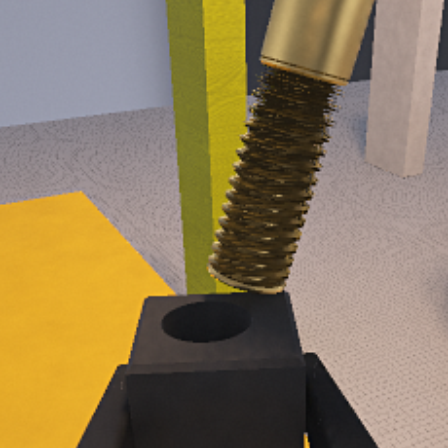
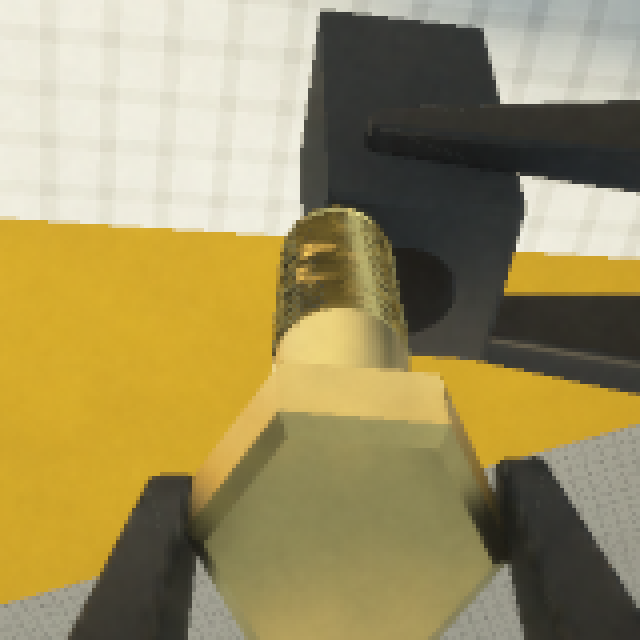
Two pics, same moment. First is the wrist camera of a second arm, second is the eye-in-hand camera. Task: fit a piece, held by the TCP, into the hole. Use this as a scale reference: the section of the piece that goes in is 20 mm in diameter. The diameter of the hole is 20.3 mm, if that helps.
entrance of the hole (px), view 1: (206, 320)
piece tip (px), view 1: (245, 278)
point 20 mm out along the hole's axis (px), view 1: (200, 235)
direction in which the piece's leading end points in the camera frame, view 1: [-0.25, 0.89, 0.38]
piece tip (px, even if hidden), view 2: (336, 259)
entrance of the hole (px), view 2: (400, 292)
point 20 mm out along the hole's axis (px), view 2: (408, 365)
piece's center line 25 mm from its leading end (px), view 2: (338, 312)
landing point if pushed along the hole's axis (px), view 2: (335, 244)
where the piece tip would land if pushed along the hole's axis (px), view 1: (246, 293)

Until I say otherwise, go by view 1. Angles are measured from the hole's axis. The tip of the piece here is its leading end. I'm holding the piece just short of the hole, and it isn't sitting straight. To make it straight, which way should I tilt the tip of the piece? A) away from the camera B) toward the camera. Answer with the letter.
A

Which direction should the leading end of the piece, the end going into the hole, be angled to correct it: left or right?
right

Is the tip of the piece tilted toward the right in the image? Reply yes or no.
no

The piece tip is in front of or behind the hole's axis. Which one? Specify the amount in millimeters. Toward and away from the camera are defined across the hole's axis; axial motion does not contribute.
13.1 mm behind

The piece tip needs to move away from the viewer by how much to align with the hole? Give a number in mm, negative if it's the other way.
-13.1
